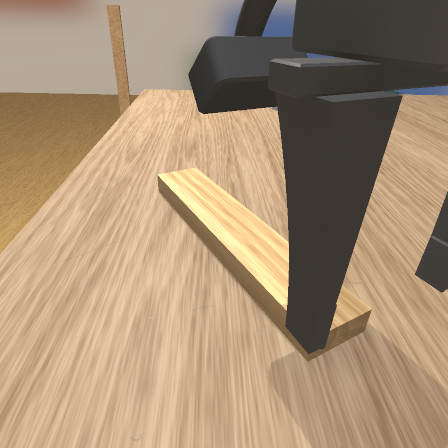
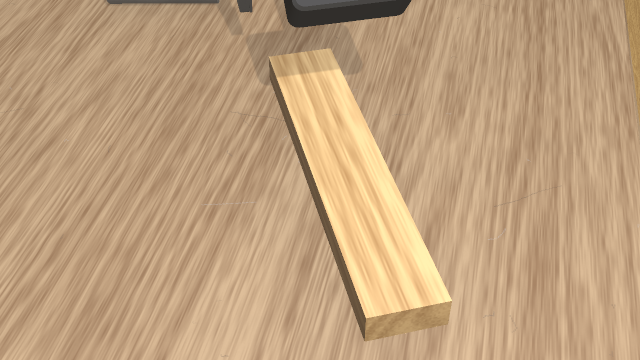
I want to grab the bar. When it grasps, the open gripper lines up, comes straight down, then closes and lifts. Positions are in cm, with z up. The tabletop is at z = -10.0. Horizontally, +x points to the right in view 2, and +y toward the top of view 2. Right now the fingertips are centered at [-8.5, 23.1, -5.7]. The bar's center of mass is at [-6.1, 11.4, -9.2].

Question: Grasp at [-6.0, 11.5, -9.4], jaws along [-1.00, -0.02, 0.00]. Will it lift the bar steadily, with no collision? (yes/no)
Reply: yes
